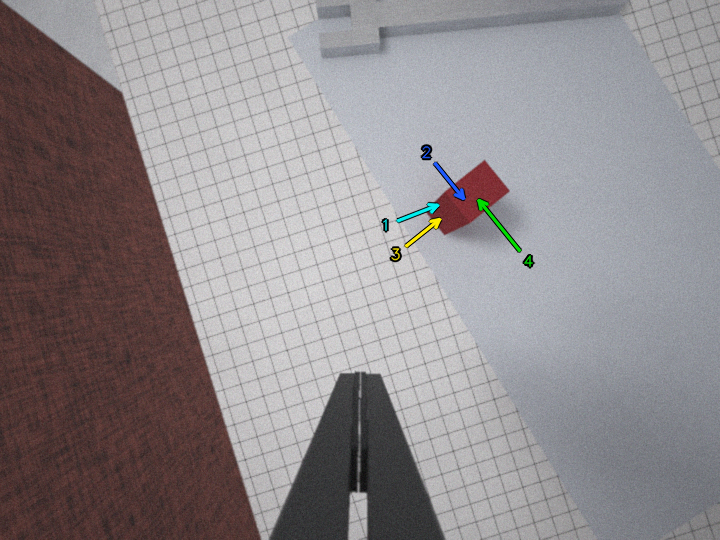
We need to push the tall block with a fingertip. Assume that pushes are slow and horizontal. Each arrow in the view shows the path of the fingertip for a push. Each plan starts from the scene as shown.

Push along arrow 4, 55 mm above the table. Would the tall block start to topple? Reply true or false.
true

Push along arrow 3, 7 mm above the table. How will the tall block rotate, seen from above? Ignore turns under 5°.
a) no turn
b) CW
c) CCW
a
